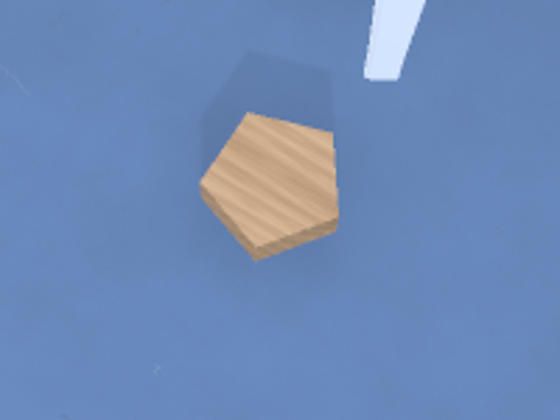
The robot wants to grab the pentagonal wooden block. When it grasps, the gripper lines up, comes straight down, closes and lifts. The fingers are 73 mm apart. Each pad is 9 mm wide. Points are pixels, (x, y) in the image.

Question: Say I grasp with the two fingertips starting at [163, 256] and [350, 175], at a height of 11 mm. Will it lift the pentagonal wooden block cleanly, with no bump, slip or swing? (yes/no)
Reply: yes
